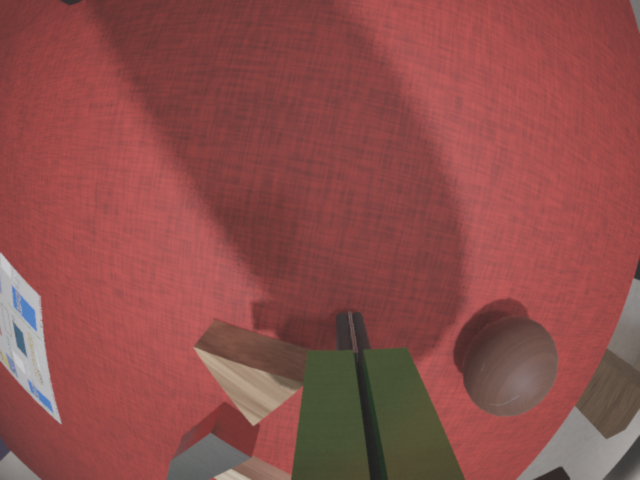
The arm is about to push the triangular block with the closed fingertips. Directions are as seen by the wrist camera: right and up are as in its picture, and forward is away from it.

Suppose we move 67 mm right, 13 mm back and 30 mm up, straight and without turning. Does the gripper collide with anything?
No
